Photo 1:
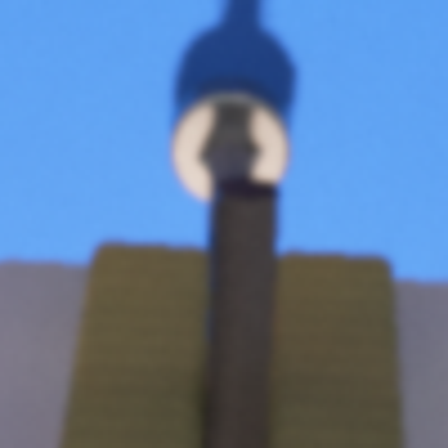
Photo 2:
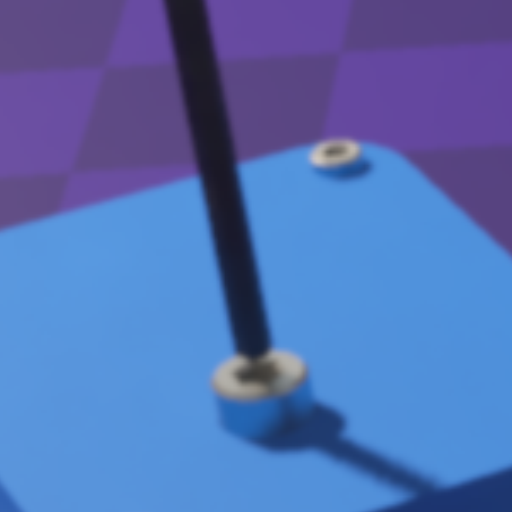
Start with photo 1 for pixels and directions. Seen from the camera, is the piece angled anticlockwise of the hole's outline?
Yes
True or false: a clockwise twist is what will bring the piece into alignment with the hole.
True
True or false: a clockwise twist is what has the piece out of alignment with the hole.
False
